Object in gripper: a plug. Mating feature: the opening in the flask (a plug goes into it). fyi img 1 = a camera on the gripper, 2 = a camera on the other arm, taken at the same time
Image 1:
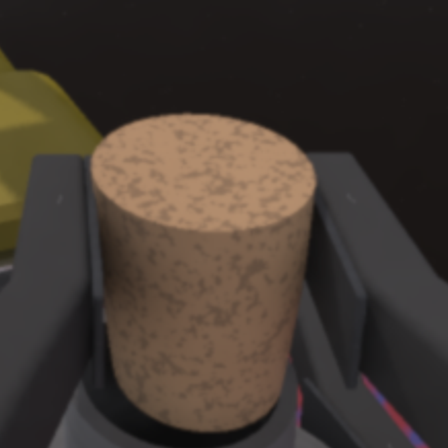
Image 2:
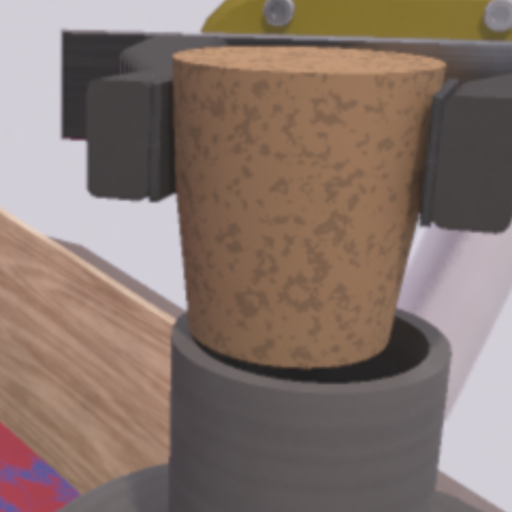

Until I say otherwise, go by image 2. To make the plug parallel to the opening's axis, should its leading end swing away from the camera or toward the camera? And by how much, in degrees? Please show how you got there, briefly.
If it were straight, the plug would be seen about 69° from end-on
It's seen about 69° from end-on
Its back end leans 69 - 69 = 0°
Answer: 0°

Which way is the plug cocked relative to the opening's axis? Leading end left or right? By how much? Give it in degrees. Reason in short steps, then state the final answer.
Leading end at (287, 327)
20 mm back along its center line: (300, 142)
If it were straight, that would be at (297, 142)
The difference has a component of 2.5 px right
At about 10.07 px/mm, that's 2.5 / 10.07 = 0.2 mm
Its back end leans asin(0.2 / 20) = 1° that way, so its leading end points left
Answer: Left, 1°

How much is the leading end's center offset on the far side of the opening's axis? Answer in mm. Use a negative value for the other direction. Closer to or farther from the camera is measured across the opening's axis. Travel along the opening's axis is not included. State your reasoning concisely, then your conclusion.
Image 2: leading end at (287, 327), opening at (308, 335)
Image 1: leading end at (196, 364), opening at (178, 370)
Let g be the gap along the axis, d the offset away from image 2's camera, and s the offset to the right in image 2
s ≈ -2.3 mm
In image 2 it looks 0.6 mm out along the axis: 0.93 g + 0.36 d = 0.6
In image 1 it looks 0.8 mm out along the axis: 0.75 g - 0.62 d - 0.22 s = 0.8
Solving: g = 0.6 mm, d = 0.2 mm
Answer: 0.2

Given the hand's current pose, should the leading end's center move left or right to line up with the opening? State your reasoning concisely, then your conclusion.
Leading end at (287, 327), opening at (308, 335)
Gap along the axis ≈ 0.6 mm
Pushed straight in, it lands at (286, 333)
Its miss has a component of 21.7 px left
Scale that way ≈ 9.45 px/mm
Offset = 21.7 / 9.45 = 2.3 mm
Answer: Right
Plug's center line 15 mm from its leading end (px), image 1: (198, 262)
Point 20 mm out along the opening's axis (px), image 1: (182, 232)
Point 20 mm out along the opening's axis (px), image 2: (320, 149)
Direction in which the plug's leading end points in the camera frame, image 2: [-0.02, 0.94, 0.33]
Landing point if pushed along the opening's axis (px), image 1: (196, 368)
